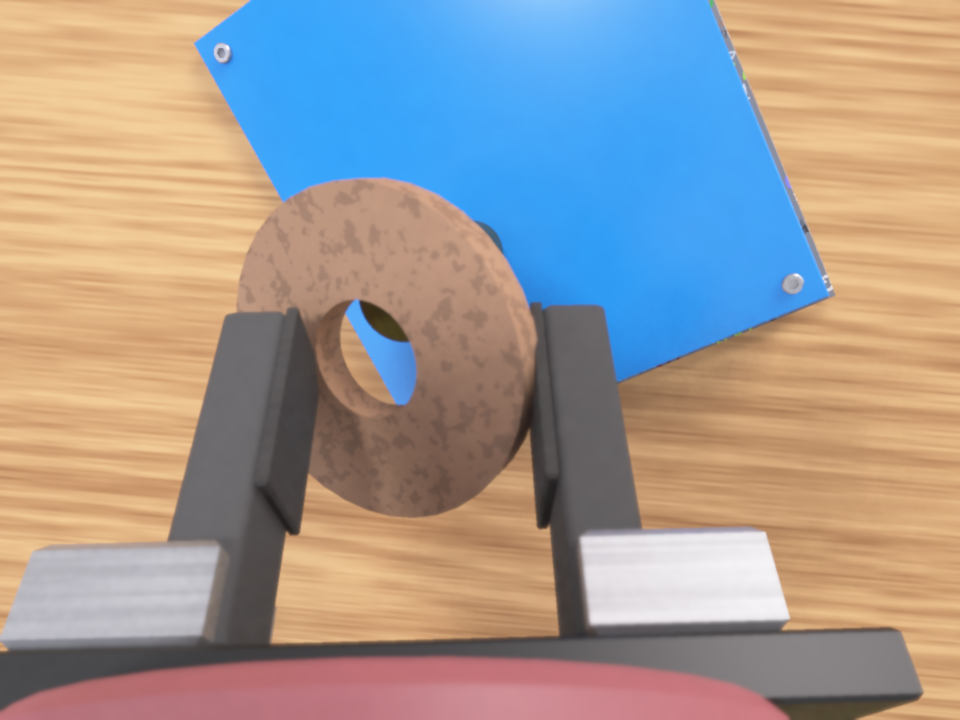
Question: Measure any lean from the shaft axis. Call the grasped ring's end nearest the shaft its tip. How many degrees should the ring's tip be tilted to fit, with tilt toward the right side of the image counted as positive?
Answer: -15°
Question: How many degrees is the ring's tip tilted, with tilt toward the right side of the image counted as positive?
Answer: 15°
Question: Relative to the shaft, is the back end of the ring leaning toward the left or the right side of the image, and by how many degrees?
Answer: Toward the left side, 15 degrees
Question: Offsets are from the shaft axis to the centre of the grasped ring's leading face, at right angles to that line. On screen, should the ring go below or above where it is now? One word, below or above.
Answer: above
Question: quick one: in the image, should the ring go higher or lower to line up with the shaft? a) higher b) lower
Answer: a
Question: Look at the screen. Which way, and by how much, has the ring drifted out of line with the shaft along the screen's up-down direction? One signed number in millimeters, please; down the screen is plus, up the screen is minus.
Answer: +5.7 mm
